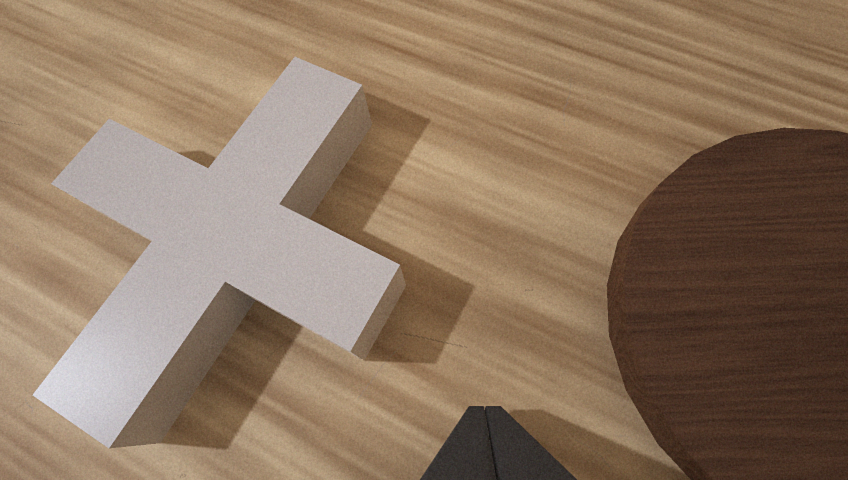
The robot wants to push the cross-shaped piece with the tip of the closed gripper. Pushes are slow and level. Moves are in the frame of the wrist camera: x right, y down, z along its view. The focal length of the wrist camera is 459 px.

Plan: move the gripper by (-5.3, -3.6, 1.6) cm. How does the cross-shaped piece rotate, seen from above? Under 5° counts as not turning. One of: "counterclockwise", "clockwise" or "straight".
straight
